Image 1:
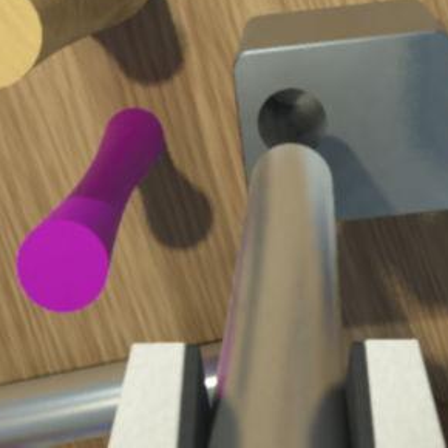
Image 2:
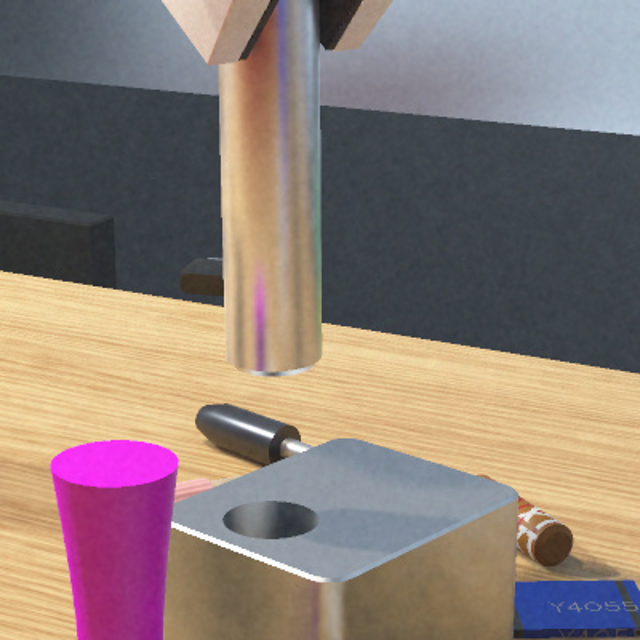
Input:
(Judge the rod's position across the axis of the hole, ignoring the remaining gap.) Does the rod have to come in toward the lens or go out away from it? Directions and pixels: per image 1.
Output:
in
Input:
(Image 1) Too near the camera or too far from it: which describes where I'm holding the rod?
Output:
Too far from it.
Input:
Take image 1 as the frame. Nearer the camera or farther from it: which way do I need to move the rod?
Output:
Nearer the camera.
